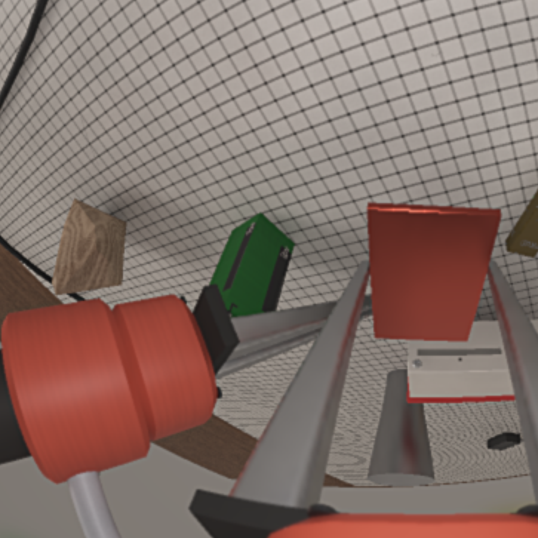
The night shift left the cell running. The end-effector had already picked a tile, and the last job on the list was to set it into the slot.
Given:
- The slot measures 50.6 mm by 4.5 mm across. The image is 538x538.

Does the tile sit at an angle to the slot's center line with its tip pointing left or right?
left
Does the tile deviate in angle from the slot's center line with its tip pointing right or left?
left
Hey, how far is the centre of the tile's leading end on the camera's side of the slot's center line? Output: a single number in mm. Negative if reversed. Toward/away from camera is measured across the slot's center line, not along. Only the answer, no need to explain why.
+7.8
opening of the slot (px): (459, 352)
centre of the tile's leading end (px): (421, 337)
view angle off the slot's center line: 29°
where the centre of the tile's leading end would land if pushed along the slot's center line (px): (421, 362)
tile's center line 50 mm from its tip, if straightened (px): (419, 278)
